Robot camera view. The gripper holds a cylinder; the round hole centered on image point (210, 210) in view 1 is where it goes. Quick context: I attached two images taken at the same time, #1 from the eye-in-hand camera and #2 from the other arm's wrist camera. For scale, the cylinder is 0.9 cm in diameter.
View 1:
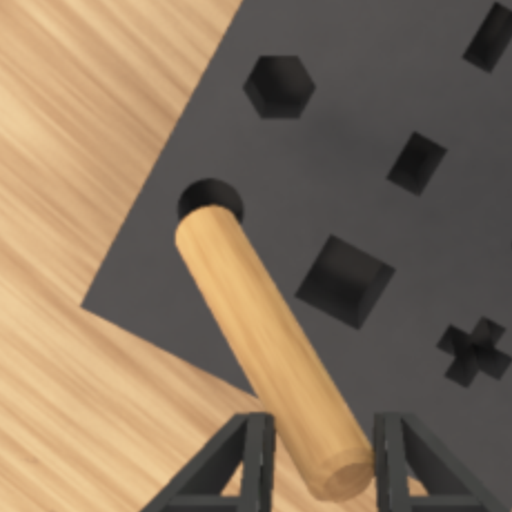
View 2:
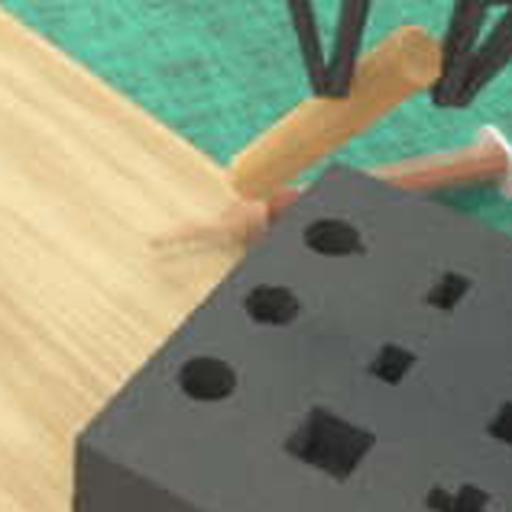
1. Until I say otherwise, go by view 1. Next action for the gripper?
Tilt the cylinder's back end 30 deg left and 15 deg closer to the camera, pivoting on its tip. Shift the cylinder 10 mm farther from the camera. Then slide it straight in.
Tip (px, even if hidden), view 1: (203, 227)
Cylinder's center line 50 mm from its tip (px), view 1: (347, 481)
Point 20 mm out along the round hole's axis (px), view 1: (200, 245)
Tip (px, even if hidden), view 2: (247, 179)
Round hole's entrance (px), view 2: (206, 378)
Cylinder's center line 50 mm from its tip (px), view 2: (421, 51)
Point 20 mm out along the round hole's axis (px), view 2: (217, 306)
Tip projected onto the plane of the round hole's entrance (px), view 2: (222, 343)
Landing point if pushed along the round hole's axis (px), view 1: (225, 155)
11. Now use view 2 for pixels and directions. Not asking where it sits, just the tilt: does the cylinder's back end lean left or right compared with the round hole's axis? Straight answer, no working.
Right
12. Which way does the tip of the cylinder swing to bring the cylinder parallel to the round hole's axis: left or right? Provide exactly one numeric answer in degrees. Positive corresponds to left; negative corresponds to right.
-25
